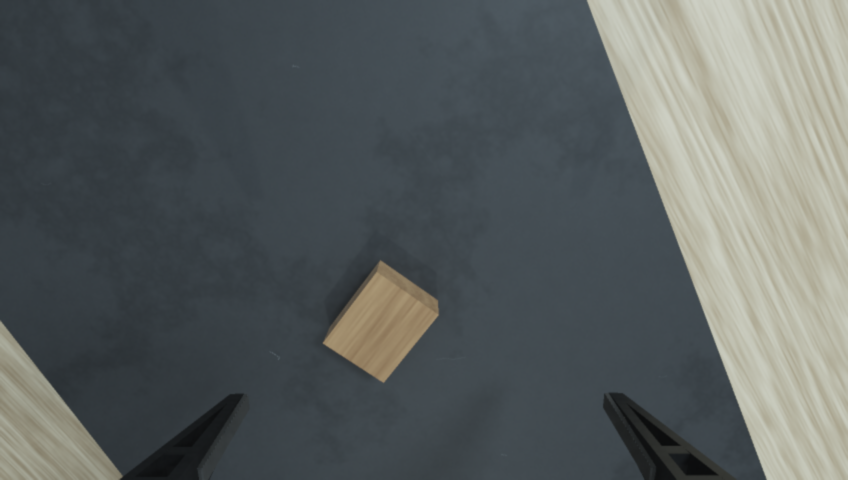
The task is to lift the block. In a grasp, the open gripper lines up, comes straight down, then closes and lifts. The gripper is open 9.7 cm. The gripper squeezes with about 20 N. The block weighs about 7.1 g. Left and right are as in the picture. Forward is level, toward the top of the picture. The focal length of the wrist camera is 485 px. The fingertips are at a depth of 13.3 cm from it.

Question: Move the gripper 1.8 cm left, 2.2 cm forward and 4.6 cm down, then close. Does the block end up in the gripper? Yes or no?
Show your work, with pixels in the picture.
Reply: Open fingertips: (238, 270) and (512, 269)
Their height above the table: 0.8 cm
Way in: clear.
The fingers overlap it by 0.5 cm from their tips.
They only catch its edge, so the first finger pushes it aside.
Answer: No

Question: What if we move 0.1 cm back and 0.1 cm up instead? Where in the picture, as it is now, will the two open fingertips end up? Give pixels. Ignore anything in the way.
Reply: (248, 405) and (604, 404)

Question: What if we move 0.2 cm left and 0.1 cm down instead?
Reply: (243, 399) and (596, 398)
